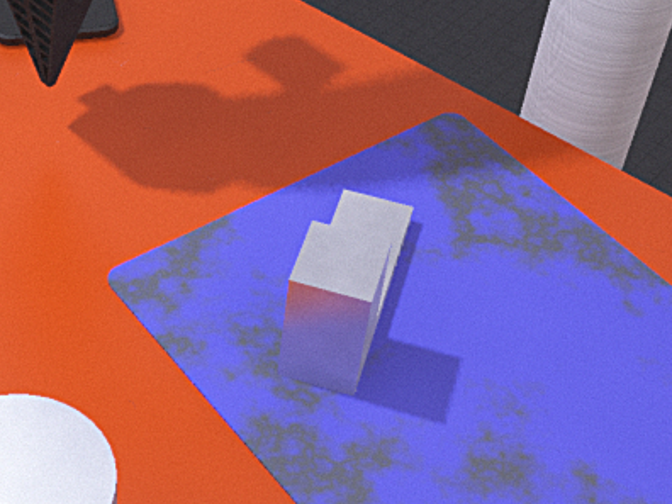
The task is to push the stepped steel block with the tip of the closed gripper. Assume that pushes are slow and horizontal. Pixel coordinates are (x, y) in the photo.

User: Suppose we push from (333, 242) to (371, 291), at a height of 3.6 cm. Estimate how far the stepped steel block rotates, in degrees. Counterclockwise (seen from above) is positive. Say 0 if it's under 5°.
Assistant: -17
